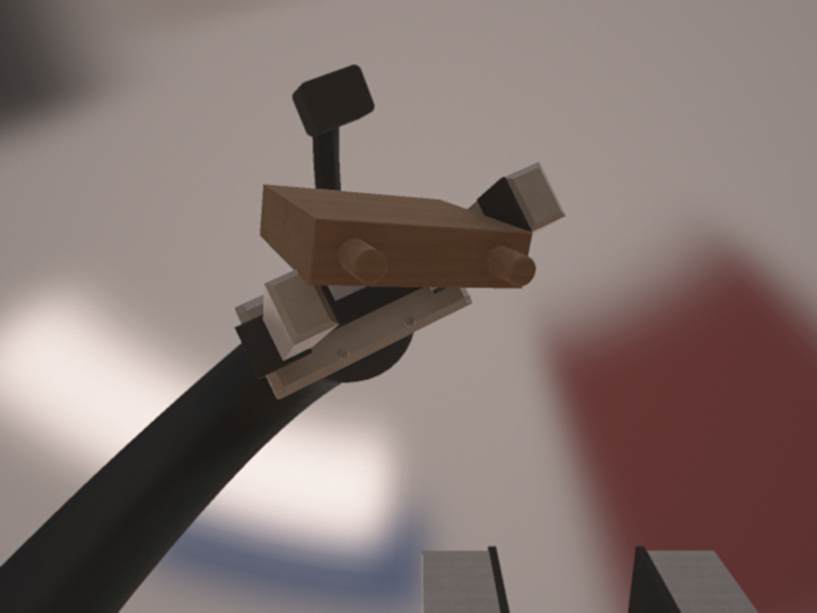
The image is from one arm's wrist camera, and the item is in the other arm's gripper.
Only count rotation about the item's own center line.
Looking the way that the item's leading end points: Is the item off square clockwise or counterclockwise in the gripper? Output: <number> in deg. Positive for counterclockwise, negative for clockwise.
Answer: 26

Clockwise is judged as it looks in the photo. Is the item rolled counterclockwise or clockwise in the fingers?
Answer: clockwise
